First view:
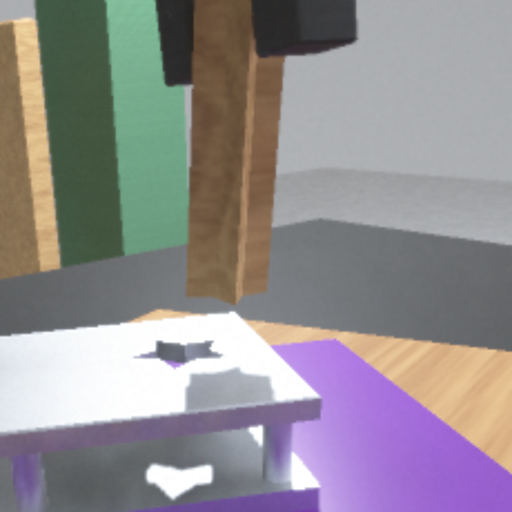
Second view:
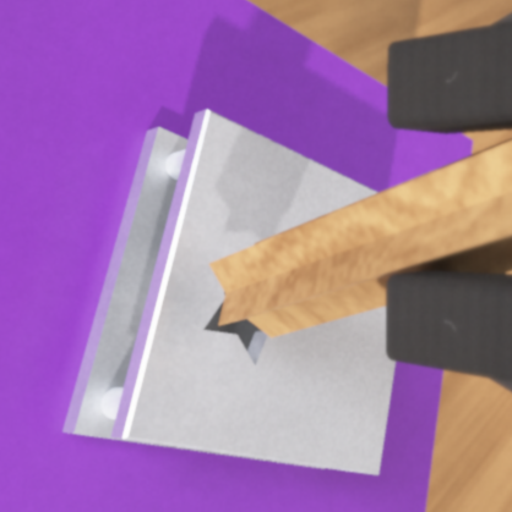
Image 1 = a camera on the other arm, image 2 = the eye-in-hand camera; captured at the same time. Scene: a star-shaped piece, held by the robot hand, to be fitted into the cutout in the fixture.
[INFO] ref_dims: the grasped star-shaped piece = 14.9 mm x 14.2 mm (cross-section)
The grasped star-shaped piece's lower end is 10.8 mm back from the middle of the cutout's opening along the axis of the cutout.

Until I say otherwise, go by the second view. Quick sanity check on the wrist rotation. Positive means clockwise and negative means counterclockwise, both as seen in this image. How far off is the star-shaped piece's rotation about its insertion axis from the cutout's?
-20°
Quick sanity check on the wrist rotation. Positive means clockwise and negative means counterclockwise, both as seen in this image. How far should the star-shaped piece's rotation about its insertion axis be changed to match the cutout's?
20°
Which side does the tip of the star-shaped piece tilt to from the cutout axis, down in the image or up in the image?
down
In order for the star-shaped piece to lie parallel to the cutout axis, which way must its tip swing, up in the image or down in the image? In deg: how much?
8° up
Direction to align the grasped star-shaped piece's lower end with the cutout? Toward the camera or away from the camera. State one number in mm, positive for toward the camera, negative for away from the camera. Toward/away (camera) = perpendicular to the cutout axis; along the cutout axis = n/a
-8
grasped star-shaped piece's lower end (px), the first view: (223, 289)
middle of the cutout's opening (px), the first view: (181, 352)
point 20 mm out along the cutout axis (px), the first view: (176, 243)
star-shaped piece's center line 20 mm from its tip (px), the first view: (228, 177)
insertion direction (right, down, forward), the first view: [0.06, 0.92, 0.38]
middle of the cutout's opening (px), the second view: (252, 306)
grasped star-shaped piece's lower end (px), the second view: (250, 290)
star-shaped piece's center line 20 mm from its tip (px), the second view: (335, 261)
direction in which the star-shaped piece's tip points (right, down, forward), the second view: [-0.74, 0.27, 0.62]
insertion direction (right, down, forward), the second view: [-0.76, 0.13, 0.64]
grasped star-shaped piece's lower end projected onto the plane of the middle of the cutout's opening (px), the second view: (209, 295)
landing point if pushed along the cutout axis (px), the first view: (224, 347)
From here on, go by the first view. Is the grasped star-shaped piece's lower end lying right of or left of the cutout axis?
right
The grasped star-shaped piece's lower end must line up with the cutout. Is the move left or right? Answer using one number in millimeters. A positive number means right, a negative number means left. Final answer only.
-8
